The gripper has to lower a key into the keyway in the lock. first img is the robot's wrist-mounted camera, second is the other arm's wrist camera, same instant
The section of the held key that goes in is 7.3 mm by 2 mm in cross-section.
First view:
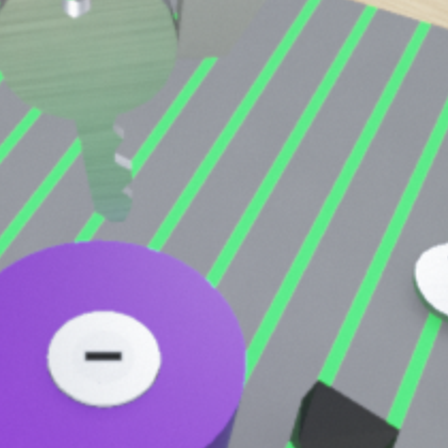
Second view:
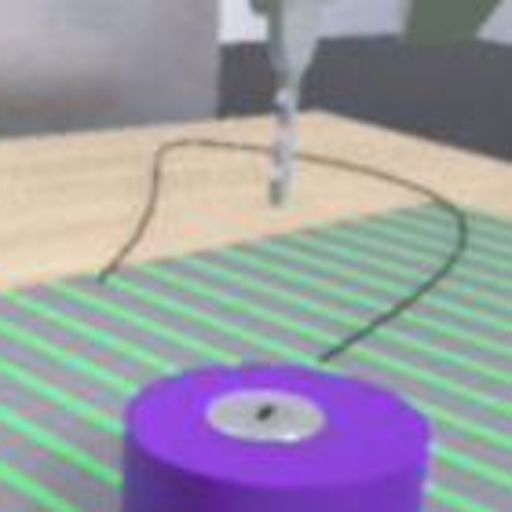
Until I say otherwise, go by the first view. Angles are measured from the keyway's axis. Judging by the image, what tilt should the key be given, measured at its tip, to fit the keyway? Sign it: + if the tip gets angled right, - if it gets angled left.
-9°

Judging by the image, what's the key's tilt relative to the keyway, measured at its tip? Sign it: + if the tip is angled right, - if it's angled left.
9°

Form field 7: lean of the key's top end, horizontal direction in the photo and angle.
Left, 9°

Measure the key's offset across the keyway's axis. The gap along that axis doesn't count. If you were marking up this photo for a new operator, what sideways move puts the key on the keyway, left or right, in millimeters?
Left, 2 mm

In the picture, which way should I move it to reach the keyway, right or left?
left

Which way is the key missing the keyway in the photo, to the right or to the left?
It's missing it to the right.
